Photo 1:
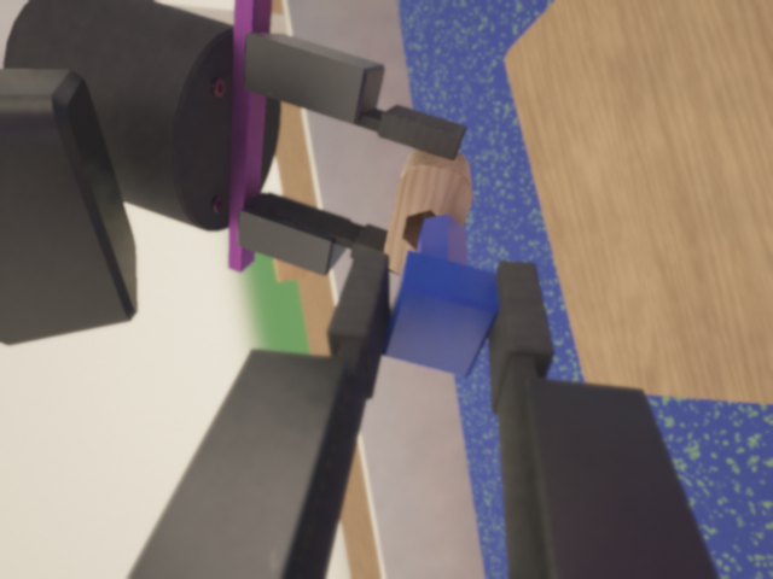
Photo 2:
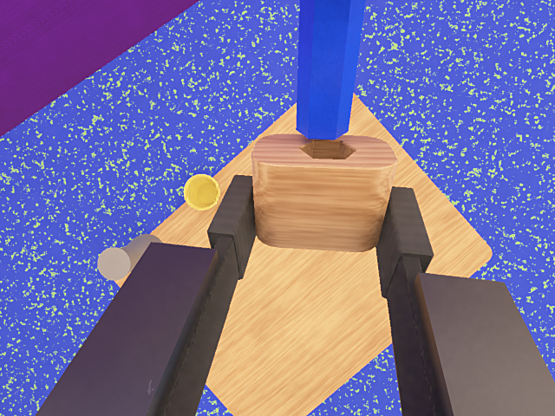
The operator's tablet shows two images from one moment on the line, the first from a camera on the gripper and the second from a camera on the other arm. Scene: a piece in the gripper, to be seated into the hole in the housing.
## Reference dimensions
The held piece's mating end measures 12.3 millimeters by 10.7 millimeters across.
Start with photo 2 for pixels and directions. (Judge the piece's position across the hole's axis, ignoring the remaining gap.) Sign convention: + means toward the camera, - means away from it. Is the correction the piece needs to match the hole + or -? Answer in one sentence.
The correction is +.
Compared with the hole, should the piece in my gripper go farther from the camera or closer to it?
It should go closer to the camera.
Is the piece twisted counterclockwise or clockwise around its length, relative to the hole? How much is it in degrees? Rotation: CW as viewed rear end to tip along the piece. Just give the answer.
Clockwise, 2°
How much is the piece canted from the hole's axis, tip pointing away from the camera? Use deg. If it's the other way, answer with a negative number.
0
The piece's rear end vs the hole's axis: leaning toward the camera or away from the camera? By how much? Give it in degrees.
0°
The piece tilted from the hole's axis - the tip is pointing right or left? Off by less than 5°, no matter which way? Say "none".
none
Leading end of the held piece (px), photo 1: [441, 234]
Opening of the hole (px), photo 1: [424, 232]
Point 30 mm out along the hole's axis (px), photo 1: [417, 290]
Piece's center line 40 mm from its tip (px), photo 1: [437, 325]
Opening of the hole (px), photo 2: [327, 148]
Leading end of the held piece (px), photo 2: [321, 131]
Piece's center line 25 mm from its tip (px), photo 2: [332, 2]
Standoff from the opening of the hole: 2 mm
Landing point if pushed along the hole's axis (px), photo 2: [320, 141]
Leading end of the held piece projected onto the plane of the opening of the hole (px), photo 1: [441, 230]
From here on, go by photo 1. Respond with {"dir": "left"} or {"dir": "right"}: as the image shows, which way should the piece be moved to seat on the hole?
{"dir": "left"}
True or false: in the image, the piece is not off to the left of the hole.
True
